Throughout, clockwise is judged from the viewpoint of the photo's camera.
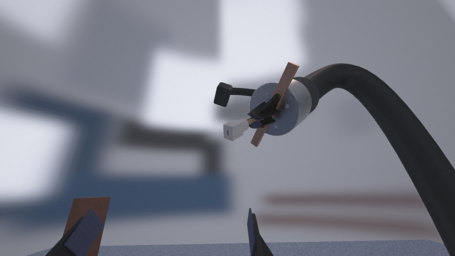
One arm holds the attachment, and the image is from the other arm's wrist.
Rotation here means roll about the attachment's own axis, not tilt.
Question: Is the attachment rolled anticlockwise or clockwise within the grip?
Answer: Anticlockwise
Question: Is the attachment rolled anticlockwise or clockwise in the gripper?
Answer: Anticlockwise
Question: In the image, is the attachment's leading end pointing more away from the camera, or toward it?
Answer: Toward
